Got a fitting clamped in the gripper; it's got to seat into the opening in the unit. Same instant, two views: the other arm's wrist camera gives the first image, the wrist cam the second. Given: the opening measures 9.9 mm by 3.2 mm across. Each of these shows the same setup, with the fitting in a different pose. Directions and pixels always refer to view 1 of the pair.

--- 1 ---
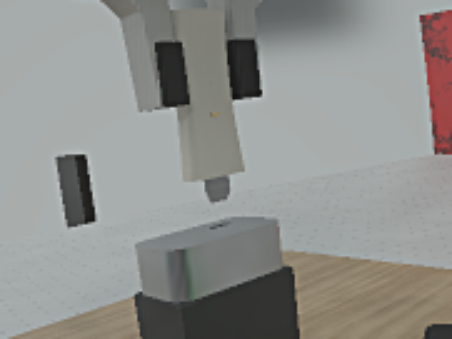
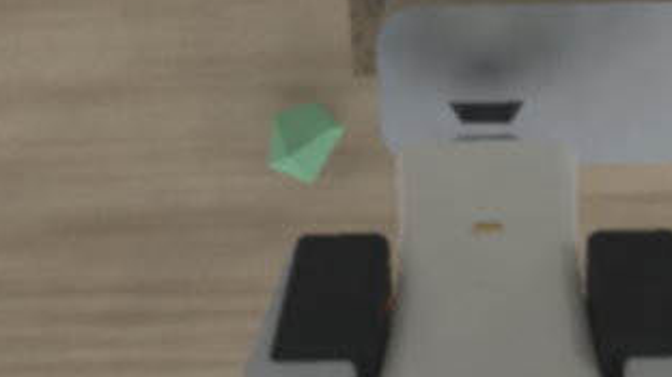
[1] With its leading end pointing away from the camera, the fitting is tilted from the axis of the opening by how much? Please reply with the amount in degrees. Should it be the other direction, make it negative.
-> 0

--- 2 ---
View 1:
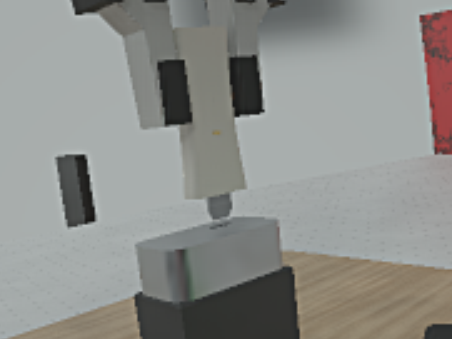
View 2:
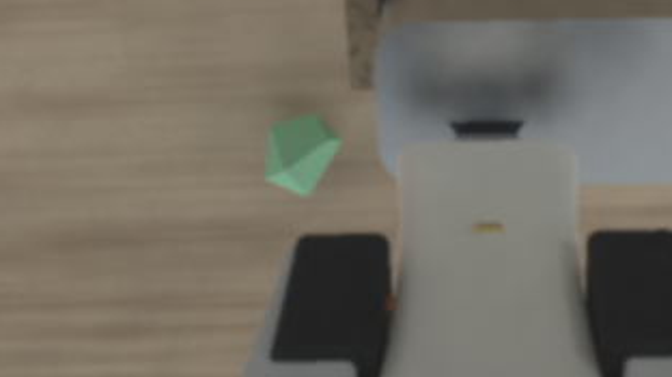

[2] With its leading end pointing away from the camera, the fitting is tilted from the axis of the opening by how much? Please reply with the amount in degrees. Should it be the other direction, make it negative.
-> 0

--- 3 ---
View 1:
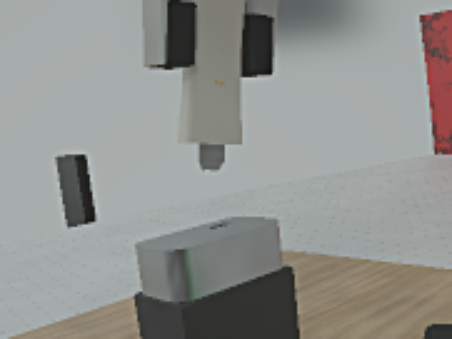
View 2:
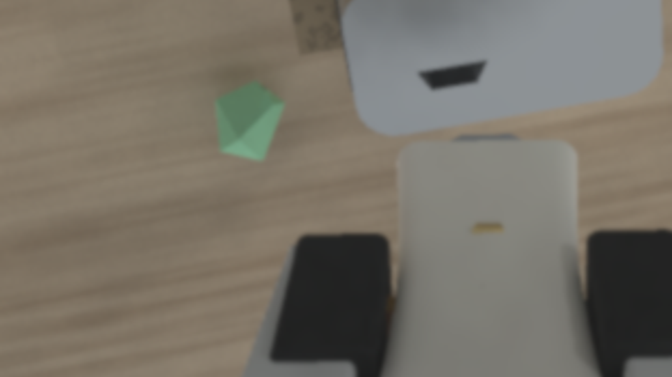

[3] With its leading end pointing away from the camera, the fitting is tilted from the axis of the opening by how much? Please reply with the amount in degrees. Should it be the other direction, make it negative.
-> -2
